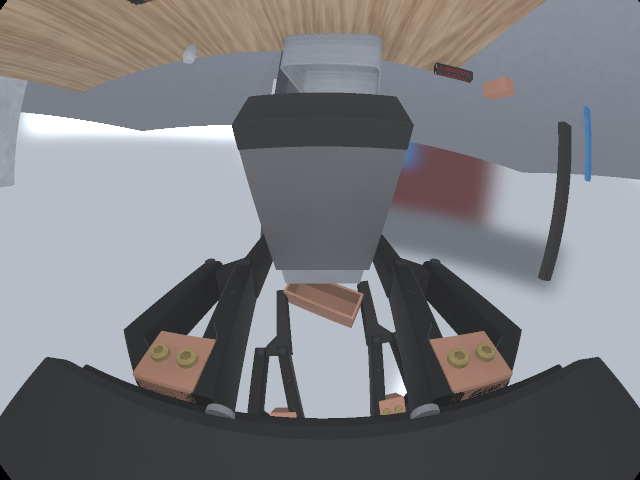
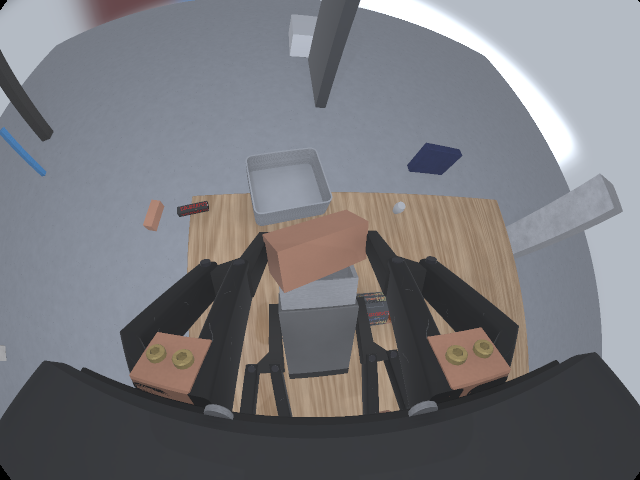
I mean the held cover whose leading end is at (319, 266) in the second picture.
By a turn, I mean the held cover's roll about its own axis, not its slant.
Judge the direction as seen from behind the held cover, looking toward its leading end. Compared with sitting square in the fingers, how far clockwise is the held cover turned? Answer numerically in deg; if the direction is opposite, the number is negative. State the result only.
-31
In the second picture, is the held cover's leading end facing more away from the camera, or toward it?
Away
